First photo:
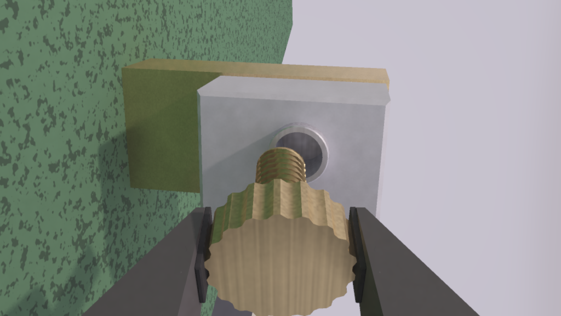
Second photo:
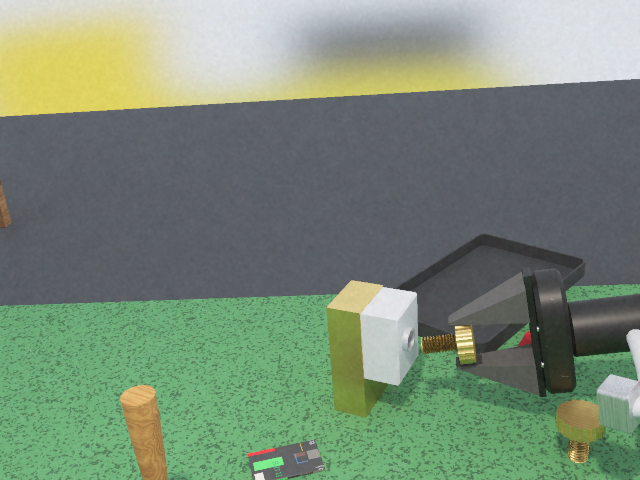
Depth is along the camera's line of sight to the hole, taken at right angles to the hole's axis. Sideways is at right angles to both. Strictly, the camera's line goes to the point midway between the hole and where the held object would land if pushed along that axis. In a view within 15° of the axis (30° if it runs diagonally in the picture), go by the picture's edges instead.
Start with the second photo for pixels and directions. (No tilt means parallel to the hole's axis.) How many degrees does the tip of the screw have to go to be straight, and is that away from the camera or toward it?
10°, away from the camera

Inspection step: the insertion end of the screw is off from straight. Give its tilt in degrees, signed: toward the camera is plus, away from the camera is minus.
10°

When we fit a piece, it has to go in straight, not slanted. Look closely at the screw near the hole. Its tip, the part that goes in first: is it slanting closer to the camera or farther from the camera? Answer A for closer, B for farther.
A

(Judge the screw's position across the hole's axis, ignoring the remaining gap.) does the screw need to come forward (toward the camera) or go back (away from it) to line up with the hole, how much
forward, 2.9 mm

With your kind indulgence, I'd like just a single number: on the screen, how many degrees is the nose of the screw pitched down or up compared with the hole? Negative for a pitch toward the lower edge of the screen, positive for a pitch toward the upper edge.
-17°

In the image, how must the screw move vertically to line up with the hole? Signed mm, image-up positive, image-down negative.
+3.4 mm

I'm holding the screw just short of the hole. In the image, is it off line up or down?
down
